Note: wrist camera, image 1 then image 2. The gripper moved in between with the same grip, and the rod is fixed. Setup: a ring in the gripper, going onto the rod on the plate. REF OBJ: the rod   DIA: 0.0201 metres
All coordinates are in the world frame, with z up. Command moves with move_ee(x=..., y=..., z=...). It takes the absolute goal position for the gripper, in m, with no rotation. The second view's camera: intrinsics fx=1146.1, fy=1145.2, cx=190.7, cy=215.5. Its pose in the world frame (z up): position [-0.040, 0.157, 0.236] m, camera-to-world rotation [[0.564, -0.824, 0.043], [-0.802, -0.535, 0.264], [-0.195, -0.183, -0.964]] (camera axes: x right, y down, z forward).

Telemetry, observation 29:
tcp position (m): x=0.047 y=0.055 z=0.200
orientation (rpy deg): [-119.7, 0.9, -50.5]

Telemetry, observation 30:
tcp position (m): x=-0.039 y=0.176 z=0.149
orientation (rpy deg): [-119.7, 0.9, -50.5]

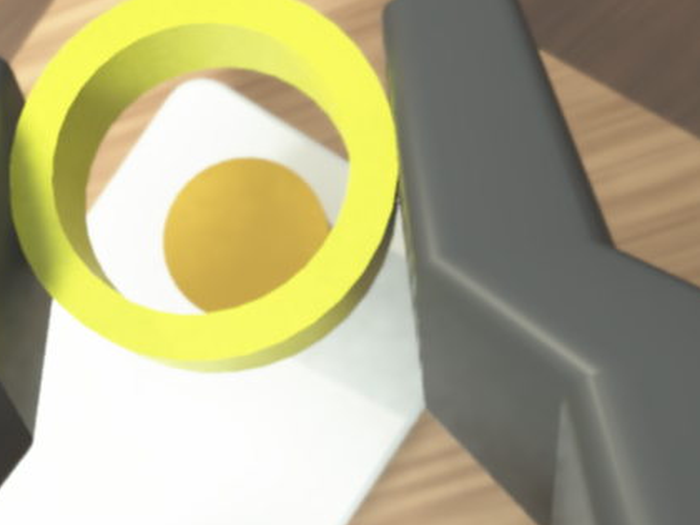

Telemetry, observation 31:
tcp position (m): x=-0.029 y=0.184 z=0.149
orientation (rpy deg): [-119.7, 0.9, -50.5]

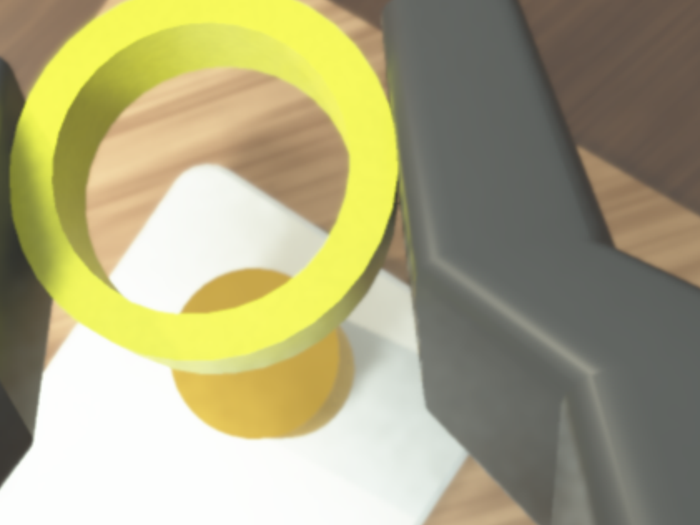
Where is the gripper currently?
x=-0.029 y=0.184 z=0.149

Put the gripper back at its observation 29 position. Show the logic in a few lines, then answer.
Now at x=-0.029 y=0.184 z=0.149
Move by x=0.076 y=-0.129 z=0.051
x: -0.029 + 0.076 = 0.047
y: 0.184 - 0.129 = 0.055
z: 0.149 + 0.051 = 0.200
Answer: move_ee(x=0.047, y=0.055, z=0.200)

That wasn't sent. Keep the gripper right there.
move_ee(x=-0.029, y=0.184, z=0.149)
